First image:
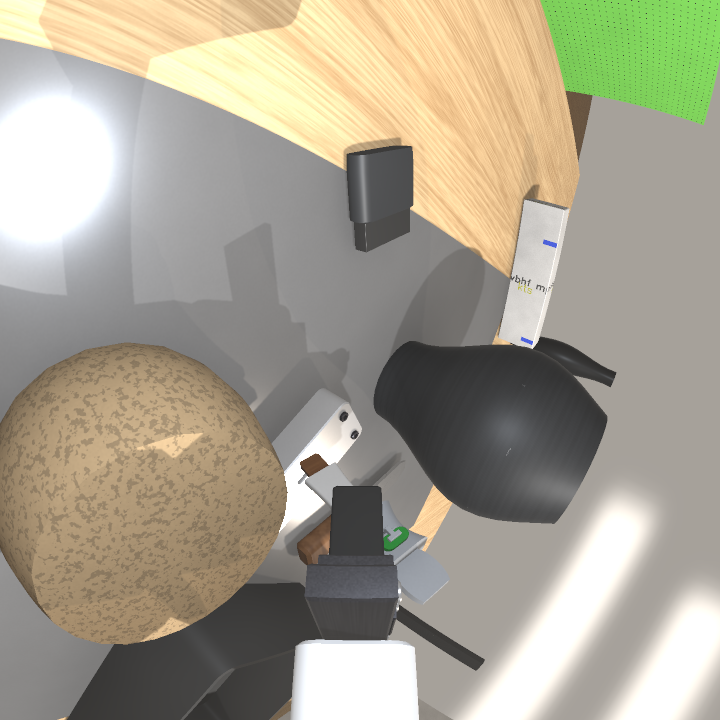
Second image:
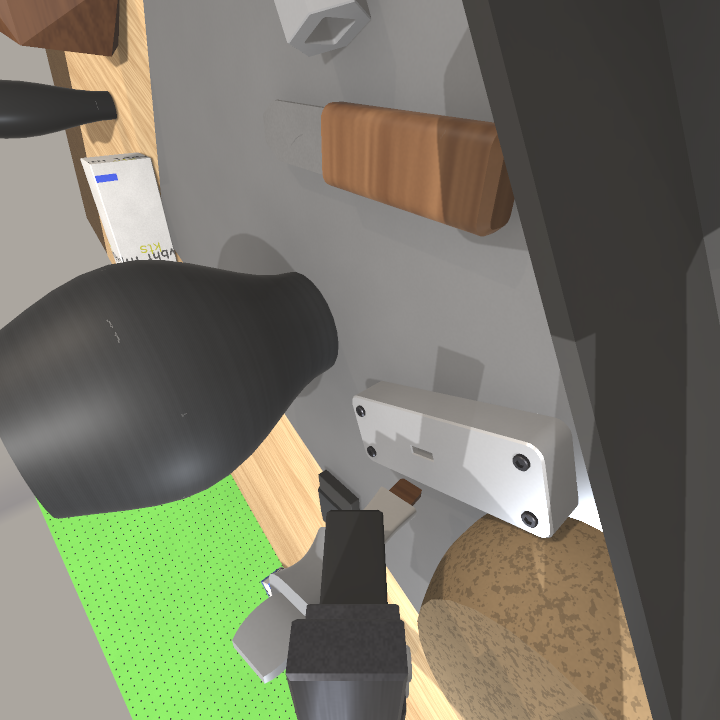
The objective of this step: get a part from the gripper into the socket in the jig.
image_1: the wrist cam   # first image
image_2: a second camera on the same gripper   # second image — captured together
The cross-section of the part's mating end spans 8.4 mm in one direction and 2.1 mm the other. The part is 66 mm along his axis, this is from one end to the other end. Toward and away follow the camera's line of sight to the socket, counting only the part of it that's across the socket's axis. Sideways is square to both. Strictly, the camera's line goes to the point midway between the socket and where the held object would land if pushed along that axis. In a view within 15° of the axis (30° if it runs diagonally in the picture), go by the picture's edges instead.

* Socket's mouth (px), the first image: (306, 475)
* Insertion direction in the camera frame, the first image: [-0.76, -0.38, 0.54]
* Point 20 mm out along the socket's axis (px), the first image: (342, 503)
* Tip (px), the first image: (307, 459)

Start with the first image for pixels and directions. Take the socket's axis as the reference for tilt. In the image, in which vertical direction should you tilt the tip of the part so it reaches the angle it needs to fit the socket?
Down

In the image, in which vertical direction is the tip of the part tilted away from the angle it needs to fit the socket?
Up
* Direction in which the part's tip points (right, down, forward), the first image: [-0.64, -0.49, 0.60]
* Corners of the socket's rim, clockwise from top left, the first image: (311, 465), (314, 467), (300, 484), (297, 482)
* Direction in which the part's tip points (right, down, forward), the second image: [0.64, -0.39, 0.66]
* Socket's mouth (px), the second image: (421, 453)

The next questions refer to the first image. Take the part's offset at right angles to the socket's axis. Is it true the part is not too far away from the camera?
Yes
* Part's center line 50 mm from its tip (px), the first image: (400, 557)

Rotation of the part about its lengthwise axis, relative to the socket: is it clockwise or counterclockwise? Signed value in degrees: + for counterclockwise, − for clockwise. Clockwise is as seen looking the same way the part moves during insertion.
-22

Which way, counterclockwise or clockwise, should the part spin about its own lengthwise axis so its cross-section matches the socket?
Counterclockwise
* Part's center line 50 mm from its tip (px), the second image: (301, 604)

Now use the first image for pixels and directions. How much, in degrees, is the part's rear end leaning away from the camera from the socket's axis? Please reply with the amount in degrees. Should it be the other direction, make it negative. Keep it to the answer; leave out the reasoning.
-1

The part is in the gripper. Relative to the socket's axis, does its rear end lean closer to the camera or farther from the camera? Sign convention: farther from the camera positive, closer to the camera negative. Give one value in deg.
-1
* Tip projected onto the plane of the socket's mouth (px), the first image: (302, 454)
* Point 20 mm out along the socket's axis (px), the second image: (374, 487)

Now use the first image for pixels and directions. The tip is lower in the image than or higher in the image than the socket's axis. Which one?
Higher

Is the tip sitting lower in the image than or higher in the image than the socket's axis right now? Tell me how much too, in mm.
Higher, 5 mm
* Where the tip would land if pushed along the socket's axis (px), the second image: (418, 480)
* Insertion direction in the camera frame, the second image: [0.76, -0.37, 0.54]
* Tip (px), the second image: (412, 485)
